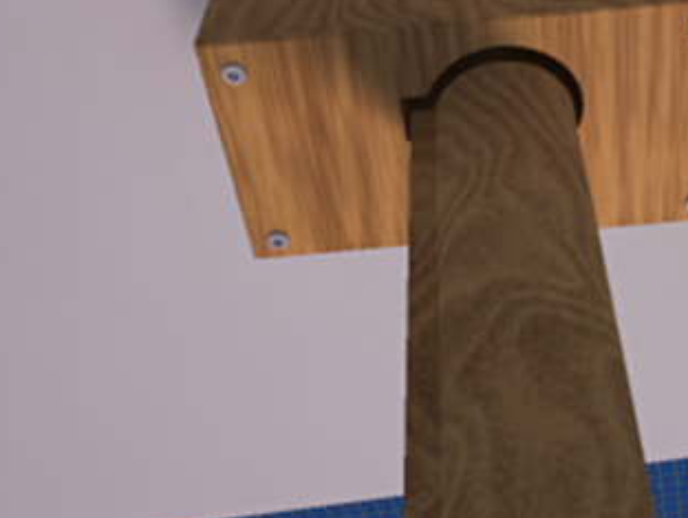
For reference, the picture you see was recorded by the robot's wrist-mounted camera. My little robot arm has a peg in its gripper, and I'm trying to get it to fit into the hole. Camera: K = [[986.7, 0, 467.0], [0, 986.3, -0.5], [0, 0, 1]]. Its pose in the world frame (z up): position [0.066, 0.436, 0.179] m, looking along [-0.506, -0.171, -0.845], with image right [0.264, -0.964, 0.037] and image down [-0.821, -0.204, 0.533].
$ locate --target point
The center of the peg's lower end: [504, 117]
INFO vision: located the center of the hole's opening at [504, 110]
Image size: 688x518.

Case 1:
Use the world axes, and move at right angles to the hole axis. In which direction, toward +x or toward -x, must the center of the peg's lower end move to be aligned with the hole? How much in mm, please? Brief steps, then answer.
Move to the right ≈ 0.2 mm, along [0.36, -0.93, 0.00]
Move further from the camera ≈ -1.4 mm, along [-0.93, -0.36, 0.00]
x: 0.2 × 0.36 + -1.4 × -0.93 = 1.4 mm
Answer: +x, 1.4 mm
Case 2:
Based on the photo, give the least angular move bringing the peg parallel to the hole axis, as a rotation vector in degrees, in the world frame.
[0, 0, 0]
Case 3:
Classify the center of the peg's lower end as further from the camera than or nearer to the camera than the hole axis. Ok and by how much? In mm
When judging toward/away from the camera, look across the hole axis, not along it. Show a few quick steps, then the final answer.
Leading end at [504, 117], hole at [504, 110]
Gap along the axis ≈ 0.2 mm
Pushed straight in, it lands at [504, 117]
Its miss has a component of 6.4 px further from the camera
Scale that way ≈ 4.65 px/mm
Offset = 6.4 / 4.65 = 1.4 mm
Answer: Further, 1.4 mm
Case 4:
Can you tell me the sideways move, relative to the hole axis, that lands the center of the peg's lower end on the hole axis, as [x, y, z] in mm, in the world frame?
[1.3, 0.3, 0.0]
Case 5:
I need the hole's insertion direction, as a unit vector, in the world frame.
[0.00, 0.00, -1.00]
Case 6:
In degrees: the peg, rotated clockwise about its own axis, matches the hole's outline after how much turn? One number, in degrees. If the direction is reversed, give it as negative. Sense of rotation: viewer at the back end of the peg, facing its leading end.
0
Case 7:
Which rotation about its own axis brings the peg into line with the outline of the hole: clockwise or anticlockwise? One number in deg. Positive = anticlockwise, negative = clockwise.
0
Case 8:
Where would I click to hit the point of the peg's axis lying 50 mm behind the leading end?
[531, 370]
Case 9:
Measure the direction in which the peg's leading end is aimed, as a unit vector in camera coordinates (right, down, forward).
[-0.04, -0.53, 0.85]
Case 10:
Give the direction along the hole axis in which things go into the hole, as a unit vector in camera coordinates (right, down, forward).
[-0.04, -0.53, 0.85]
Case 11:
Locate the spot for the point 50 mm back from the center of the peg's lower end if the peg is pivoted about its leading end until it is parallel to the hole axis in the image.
[531, 370]
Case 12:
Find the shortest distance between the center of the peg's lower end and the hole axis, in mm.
1.4 mm
